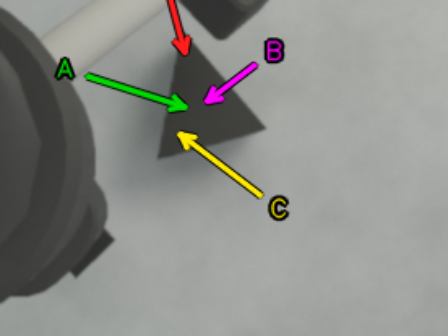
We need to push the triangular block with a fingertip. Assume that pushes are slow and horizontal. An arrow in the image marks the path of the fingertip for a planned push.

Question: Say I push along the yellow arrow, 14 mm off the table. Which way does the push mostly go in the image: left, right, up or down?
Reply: left

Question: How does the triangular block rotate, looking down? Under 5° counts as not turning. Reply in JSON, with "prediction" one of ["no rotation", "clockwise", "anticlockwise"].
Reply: {"prediction": "clockwise"}
